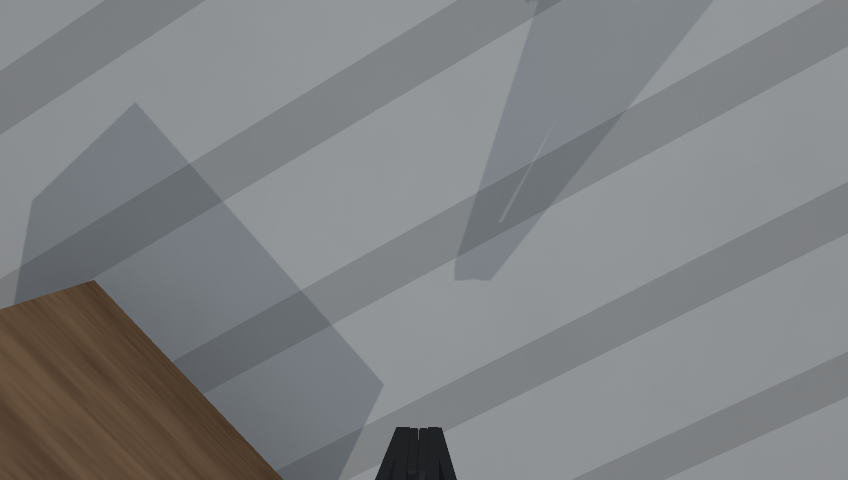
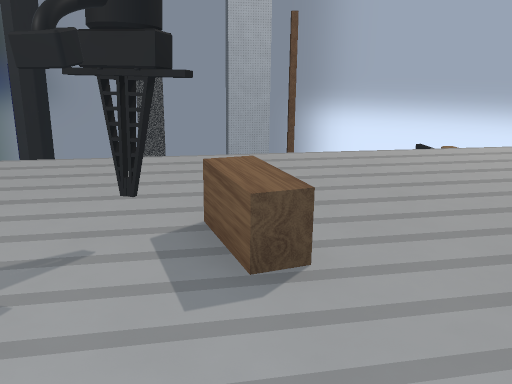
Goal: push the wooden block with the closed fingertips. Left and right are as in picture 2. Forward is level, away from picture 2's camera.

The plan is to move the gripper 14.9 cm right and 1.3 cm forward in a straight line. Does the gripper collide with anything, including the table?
Yes.
